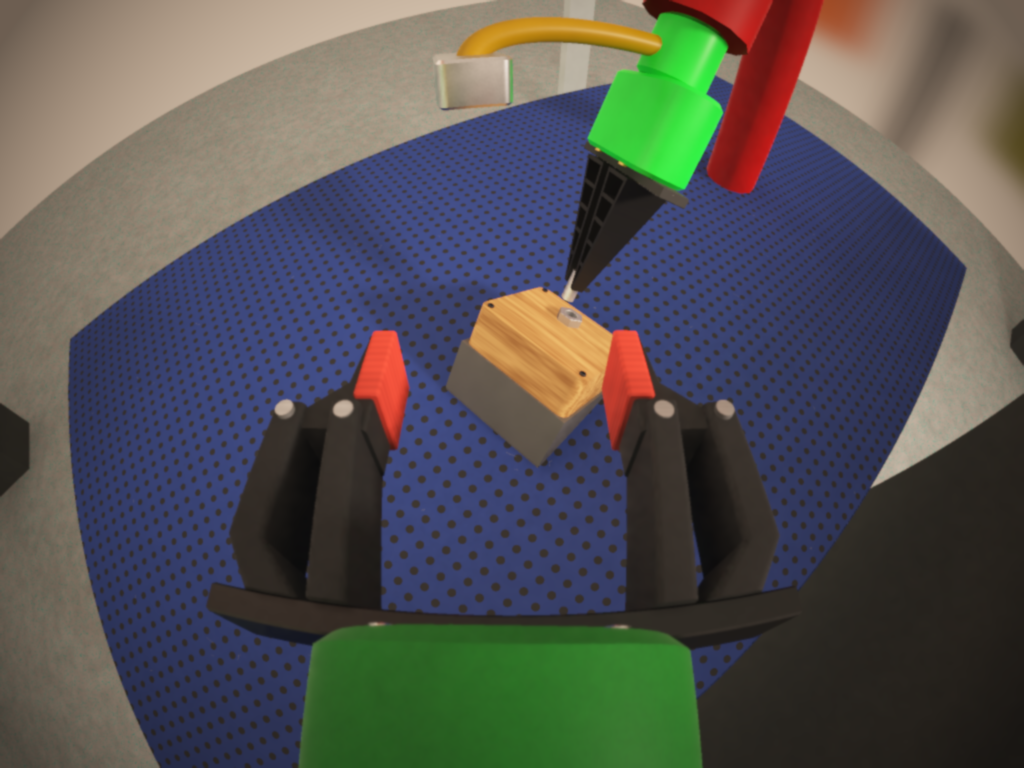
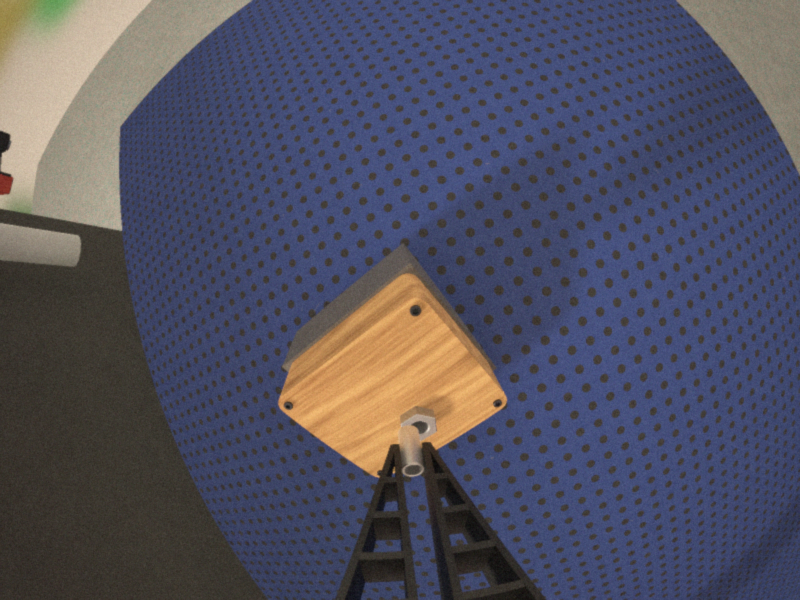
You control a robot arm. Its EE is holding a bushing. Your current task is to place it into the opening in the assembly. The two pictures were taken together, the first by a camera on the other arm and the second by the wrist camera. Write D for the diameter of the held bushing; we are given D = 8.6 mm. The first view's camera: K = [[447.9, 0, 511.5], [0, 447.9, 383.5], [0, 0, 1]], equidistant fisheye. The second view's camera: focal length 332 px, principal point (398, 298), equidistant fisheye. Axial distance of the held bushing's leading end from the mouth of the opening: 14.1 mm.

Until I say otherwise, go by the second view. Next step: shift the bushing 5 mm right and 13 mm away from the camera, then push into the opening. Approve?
Yes. It's already straight, so go ahead.
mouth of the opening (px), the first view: (571, 313)
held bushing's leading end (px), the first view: (567, 298)
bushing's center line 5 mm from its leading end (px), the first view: (570, 291)
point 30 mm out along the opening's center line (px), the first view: (589, 277)
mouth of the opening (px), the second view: (419, 428)
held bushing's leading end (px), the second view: (408, 432)
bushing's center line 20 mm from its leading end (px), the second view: (413, 469)
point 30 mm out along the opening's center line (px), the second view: (427, 478)
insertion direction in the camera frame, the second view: [-0.07, -0.38, 0.92]
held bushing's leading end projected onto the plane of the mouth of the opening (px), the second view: (405, 410)
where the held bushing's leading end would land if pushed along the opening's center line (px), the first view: (558, 315)
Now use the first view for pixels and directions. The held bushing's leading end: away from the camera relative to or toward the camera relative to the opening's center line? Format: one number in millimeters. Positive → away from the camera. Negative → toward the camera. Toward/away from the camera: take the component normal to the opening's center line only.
-12
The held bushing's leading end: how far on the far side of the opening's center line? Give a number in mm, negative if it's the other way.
-12
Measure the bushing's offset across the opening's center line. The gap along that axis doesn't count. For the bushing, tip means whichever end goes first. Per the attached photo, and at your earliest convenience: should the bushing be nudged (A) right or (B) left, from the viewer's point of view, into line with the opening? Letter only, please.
A
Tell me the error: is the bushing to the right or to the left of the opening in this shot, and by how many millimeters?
To the left, 7 millimeters
